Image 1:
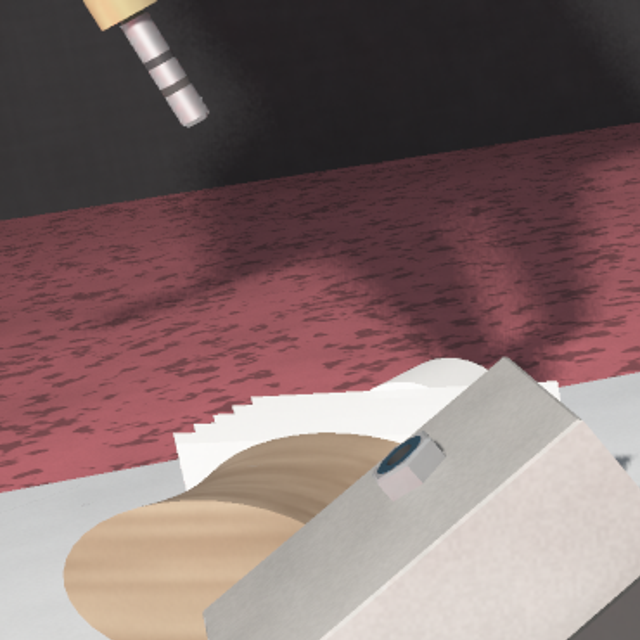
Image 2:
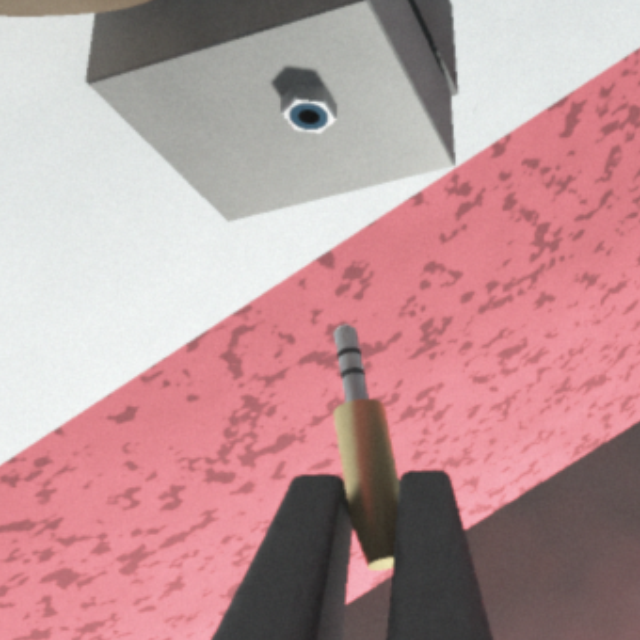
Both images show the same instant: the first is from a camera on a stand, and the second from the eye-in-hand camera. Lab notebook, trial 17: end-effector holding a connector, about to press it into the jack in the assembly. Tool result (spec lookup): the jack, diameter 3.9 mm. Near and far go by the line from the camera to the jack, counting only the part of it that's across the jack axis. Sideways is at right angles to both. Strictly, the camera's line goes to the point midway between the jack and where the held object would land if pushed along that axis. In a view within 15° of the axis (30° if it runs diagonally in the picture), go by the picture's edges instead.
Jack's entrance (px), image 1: [399, 455]
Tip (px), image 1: [198, 121]
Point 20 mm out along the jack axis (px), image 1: [291, 333]
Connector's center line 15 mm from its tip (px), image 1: [126, 7]
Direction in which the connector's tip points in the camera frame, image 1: [0.46, 0.83, 0.33]
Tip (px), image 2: [344, 329]
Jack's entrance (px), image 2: [308, 116]
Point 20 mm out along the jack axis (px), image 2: [307, 211]
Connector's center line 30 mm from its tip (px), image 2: [377, 514]
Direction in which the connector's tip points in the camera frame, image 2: [-0.22, -0.88, 0.42]
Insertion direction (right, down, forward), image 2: [-0.07, -0.92, 0.37]
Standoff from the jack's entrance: 45 mm
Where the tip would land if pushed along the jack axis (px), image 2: [343, 93]
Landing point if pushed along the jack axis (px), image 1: [445, 407]
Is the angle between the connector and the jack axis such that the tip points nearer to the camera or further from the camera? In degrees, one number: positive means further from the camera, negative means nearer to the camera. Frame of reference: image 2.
+5
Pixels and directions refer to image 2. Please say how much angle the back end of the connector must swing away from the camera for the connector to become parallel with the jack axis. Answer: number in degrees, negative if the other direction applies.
+5
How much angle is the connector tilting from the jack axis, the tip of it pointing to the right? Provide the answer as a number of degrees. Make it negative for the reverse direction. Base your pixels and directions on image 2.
-8
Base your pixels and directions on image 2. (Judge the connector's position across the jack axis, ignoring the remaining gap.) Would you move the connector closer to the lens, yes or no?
No
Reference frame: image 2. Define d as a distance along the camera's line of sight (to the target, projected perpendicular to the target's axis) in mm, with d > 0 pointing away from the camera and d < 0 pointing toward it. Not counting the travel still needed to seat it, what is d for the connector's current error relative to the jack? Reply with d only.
-6
